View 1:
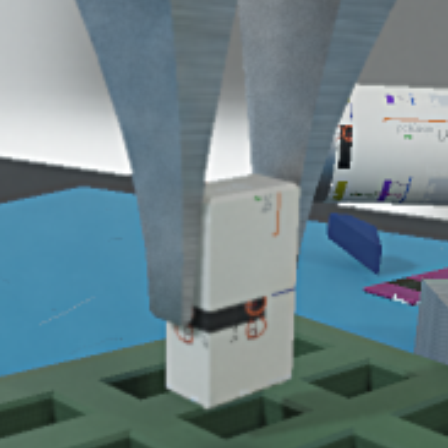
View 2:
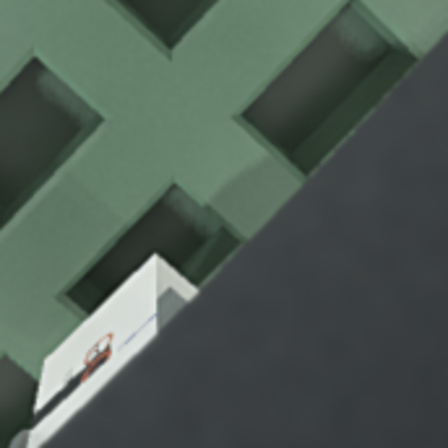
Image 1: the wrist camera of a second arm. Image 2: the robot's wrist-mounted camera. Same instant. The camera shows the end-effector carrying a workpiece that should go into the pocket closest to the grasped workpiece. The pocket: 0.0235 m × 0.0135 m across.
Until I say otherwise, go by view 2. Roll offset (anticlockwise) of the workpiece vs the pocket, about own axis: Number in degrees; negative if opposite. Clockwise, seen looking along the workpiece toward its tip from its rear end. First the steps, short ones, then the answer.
Across its tip, its midline runs from (103, 310) to (159, 356)
Matched to the pocket, that would run from (103, 310) to (159, 356)
So it's rolled about 0°
Answer: 0
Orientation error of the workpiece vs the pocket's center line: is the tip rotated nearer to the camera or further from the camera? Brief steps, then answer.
Tip at (132, 333)
10 mm back along its center line: (131, 367)
If it were straight, that would be at (132, 363)
The difference has a component of 3.5 px further from the camera
At about 6.88 px/mm, that's 3.5 / 6.88 = 0.5 mm
Its rear end leans asin(0.5 / 10) = 3° that way, so its tip points nearer to the camera
Answer: Nearer
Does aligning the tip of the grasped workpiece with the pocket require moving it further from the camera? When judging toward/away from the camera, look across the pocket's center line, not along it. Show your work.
View 2: tip at (132, 333), pocket at (152, 271)
View 1: tip at (230, 386), pocket at (245, 412)
Let g be the gap along the axis, d the offset away from view 2's camera, and s the offset to the right in view 2
s ≈ -3.3 mm
In view 2 it looks 8.5 mm out along the axis: 0.34 g + 0.94 d + 0.03 s = 8.5
In view 1 it looks 5.1 mm out along the axis: 0.93 g - 0.37 d = 5.1
Solving: g = 8.0 mm, d = 6.3 mm
Answer: No
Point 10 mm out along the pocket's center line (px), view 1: (247, 368)
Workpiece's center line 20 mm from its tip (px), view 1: (231, 291)
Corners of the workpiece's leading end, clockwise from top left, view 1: (173, 392), (249, 366), (285, 381), (209, 409)
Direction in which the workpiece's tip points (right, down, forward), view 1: [-0.04, 0.90, 0.43]
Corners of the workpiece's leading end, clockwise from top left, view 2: (54, 357), (155, 259), (211, 308), (109, 402)
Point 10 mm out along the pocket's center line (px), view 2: (154, 296)
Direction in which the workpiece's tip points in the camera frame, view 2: [0.03, -0.24, 0.97]
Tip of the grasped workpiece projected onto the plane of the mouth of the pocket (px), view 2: (131, 312)
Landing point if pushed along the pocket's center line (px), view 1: (228, 423)
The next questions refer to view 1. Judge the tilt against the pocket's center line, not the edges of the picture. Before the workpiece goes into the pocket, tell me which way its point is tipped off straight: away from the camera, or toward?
Away
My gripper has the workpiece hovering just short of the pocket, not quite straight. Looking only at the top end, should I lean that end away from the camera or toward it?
Away from the camera.
